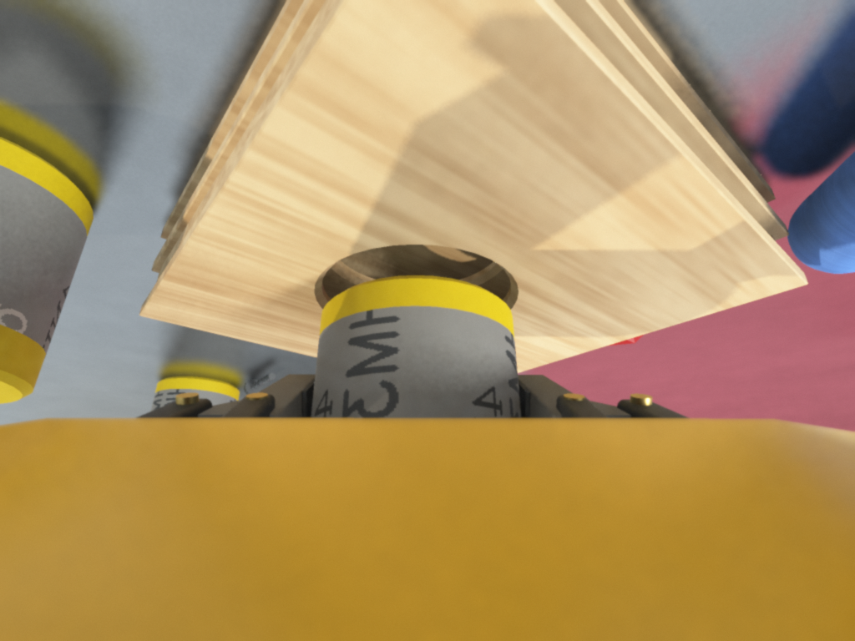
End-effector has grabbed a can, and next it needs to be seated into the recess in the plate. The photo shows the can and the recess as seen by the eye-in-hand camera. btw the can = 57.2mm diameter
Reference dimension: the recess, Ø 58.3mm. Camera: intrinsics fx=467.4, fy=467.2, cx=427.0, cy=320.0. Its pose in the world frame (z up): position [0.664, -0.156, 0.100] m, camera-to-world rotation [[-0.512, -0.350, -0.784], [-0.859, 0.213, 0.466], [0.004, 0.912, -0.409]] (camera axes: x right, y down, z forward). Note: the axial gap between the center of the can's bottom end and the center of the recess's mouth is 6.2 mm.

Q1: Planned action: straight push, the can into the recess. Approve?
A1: Yes. It's lined up and straight, so guide it straight in.
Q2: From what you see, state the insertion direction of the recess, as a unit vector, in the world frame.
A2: [0.00, 0.00, -1.00]
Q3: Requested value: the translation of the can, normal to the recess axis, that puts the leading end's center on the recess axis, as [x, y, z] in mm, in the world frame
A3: [0.1, 0.1, 0.0]
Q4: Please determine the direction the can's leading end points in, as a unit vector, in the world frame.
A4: [0.00, 0.00, -1.00]
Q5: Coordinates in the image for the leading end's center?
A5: (417, 318)
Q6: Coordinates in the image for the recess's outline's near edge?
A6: (417, 248)
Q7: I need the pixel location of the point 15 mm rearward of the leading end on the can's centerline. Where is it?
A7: (416, 365)
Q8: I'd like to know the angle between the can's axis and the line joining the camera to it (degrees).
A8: 66
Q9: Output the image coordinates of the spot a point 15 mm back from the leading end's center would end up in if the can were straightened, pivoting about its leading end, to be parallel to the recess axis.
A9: (417, 365)
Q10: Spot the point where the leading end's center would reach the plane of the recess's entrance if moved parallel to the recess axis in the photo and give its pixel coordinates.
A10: (417, 300)
